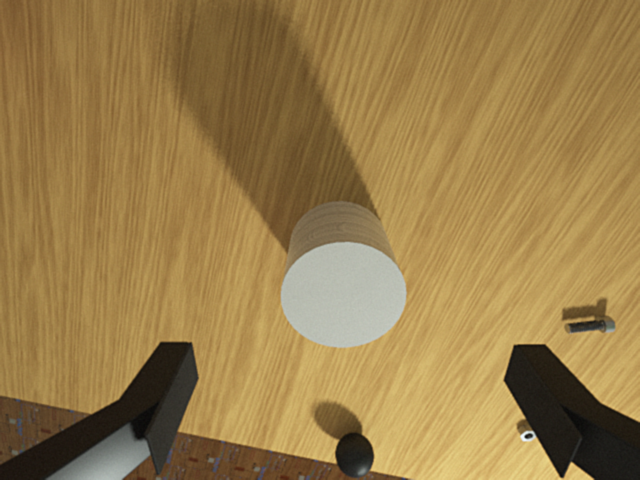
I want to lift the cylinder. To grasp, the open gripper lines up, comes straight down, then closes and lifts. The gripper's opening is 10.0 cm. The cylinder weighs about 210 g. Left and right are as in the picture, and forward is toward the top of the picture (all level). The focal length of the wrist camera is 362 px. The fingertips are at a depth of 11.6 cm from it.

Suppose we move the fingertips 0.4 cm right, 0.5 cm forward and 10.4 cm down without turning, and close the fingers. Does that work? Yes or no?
No
